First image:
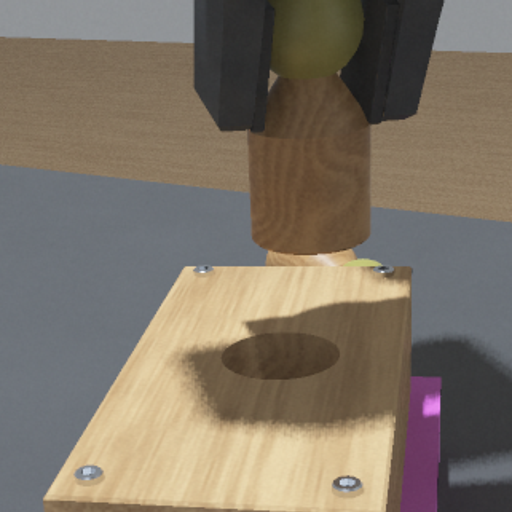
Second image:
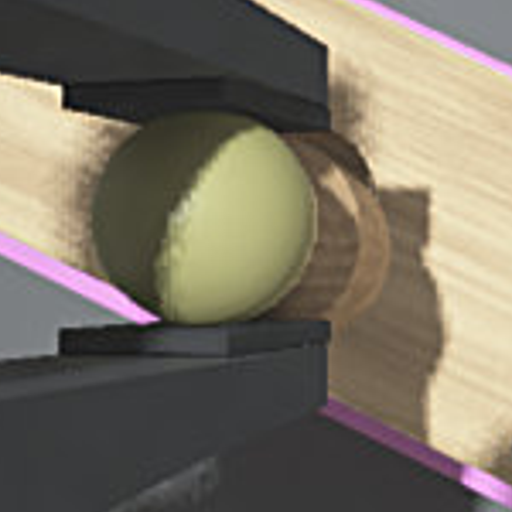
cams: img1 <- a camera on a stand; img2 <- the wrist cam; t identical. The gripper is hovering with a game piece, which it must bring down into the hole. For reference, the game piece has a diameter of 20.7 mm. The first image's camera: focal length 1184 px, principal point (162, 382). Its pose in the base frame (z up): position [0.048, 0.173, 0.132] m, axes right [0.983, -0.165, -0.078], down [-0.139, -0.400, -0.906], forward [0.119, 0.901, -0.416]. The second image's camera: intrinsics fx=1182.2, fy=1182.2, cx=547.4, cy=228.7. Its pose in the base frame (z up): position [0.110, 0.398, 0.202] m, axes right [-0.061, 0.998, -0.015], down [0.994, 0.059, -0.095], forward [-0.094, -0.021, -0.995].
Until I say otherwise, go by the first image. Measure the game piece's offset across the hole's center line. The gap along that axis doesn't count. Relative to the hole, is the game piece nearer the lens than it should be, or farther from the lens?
Farther

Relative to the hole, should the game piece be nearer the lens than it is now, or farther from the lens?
Nearer

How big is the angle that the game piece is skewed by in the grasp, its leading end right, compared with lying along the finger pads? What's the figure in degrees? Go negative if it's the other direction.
3
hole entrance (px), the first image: (280, 355)
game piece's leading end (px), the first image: (310, 236)
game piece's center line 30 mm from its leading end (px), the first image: (307, 62)
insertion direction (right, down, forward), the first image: [0.08, 0.91, 0.42]
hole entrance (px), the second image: (298, 201)
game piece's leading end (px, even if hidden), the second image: (302, 249)
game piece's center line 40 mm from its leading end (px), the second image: (192, 214)
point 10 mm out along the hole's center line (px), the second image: (279, 191)
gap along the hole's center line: 19 mm
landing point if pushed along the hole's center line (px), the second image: (334, 261)
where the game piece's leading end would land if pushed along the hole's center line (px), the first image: (313, 337)

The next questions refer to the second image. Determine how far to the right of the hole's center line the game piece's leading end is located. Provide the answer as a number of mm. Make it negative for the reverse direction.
5
